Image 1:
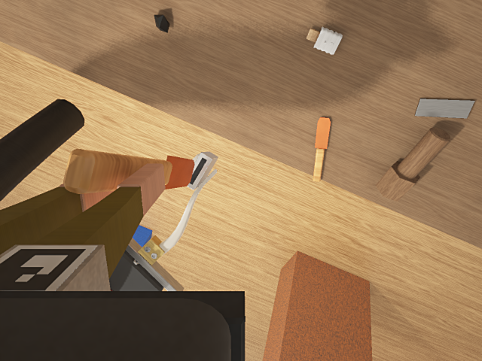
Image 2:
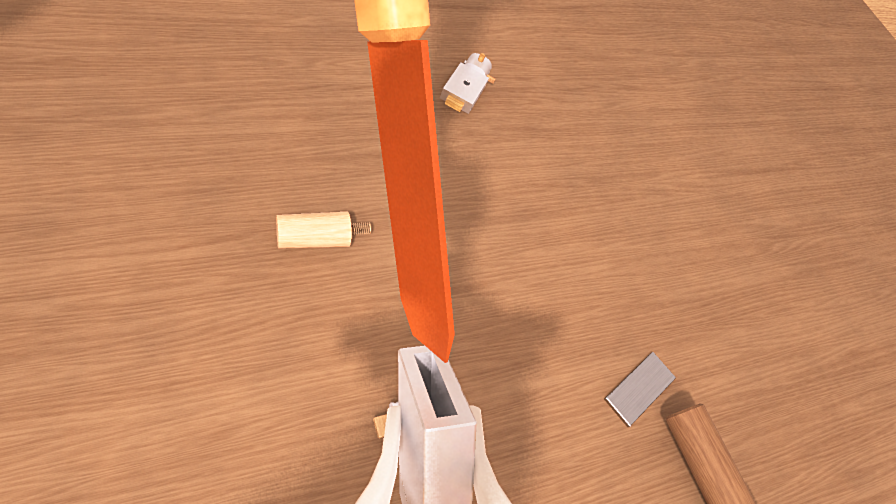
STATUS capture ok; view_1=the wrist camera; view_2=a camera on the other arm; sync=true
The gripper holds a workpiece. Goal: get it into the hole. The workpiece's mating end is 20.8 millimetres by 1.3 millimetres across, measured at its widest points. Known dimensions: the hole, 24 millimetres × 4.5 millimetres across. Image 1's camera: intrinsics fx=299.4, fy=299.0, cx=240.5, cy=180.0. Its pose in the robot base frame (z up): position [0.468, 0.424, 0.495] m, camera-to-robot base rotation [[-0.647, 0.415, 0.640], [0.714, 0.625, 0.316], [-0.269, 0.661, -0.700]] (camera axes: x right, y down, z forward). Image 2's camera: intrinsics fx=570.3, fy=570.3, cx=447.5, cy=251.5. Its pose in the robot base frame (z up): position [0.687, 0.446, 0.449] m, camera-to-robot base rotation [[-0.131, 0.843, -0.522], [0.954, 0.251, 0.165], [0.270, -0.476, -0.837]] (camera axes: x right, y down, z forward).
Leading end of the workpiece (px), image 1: [192, 173]
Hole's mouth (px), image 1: [197, 171]
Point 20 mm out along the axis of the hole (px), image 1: [192, 173]
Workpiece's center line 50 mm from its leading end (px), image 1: [171, 172]
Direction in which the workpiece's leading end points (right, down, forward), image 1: [0.10, -0.02, 0.99]
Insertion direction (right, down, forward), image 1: [0.03, -0.11, 0.99]
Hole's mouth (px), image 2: [433, 381]
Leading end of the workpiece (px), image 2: [429, 347]
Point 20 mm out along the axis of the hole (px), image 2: [435, 303]
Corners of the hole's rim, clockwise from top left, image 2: [413, 353], [431, 351], [457, 414], [436, 417]
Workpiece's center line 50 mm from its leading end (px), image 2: [402, 110]
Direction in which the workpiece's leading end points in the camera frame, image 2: [0.08, 0.92, 0.38]
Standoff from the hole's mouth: 10.2 mm
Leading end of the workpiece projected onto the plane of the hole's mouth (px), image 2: [428, 387]
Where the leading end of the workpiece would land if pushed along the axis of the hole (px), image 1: [194, 172]

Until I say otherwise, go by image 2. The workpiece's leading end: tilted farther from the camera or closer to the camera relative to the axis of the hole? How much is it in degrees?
Closer, 1 degree

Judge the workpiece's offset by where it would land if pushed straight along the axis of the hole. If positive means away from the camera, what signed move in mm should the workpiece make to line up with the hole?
+2.1 mm

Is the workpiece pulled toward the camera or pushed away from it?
pulled

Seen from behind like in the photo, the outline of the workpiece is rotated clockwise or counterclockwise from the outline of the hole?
counterclockwise

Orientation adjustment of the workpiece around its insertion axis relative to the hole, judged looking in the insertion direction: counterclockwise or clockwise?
clockwise

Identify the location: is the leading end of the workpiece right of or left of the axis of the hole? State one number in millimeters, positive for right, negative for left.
-1.1

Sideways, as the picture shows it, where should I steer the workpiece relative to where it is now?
Further right

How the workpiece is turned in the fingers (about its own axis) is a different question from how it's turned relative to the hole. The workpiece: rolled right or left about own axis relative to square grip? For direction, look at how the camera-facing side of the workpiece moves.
Left

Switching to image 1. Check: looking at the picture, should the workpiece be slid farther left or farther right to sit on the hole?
Farther right
